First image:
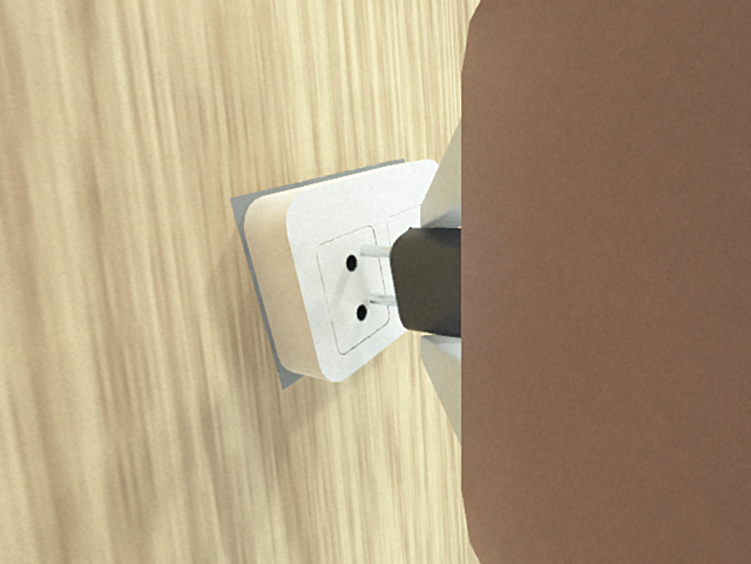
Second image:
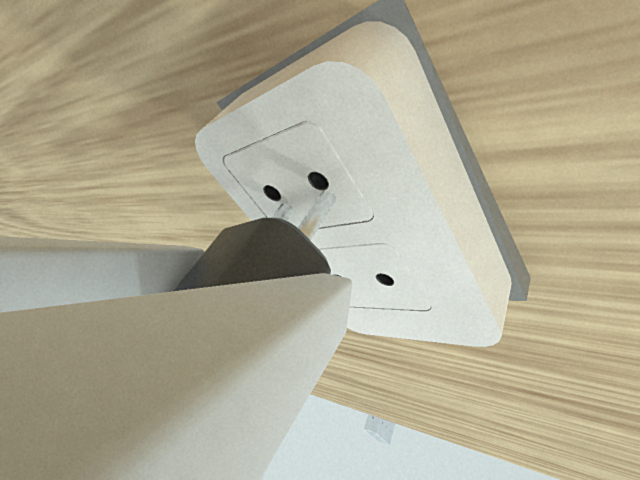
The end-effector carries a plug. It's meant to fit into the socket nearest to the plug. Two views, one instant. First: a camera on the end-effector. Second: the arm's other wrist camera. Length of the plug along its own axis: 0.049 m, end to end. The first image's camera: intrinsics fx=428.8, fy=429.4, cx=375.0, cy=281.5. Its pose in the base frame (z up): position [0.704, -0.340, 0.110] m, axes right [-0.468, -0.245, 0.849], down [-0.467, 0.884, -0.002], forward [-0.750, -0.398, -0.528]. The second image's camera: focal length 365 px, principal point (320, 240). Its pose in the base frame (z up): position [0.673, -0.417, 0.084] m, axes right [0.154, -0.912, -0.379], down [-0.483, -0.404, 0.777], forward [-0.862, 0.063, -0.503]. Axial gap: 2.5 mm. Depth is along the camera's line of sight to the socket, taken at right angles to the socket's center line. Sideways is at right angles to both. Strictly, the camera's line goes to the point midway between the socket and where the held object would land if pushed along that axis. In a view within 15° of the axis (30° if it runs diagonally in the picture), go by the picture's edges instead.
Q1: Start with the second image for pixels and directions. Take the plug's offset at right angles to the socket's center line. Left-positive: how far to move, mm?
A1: 5 mm
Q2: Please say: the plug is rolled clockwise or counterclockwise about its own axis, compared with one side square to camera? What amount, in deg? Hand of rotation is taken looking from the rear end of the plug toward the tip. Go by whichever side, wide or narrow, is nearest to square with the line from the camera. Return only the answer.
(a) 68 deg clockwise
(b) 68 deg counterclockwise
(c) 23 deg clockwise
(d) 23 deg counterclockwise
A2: c
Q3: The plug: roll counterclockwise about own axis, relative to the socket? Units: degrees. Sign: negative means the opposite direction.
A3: 6
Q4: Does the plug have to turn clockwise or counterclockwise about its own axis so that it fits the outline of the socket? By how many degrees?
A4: Clockwise, 6 deg
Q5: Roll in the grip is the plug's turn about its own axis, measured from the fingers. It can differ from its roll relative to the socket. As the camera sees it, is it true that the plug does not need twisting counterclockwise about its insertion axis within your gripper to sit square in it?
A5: Yes
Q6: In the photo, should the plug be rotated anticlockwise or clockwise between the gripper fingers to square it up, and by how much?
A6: It should be rotated 26° clockwise between the fingers.
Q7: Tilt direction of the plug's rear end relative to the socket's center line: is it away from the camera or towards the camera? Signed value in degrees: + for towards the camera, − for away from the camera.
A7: -5
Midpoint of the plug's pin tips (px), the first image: (367, 274)
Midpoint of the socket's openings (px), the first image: (356, 288)
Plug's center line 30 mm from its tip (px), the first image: (443, 282)
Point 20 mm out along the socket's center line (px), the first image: (403, 290)
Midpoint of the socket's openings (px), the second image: (293, 187)
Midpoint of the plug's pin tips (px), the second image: (307, 202)
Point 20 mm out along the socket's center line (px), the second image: (255, 237)
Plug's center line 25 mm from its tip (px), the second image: (258, 273)
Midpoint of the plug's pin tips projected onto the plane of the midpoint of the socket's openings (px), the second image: (311, 196)
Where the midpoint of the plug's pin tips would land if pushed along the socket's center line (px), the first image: (361, 274)
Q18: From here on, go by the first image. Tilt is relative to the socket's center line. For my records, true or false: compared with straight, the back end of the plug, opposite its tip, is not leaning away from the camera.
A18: False
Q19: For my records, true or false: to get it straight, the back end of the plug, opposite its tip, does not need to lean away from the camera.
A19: True
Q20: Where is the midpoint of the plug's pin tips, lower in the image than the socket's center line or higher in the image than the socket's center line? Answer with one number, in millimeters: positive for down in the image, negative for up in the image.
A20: -5
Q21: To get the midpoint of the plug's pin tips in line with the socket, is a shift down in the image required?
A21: Yes
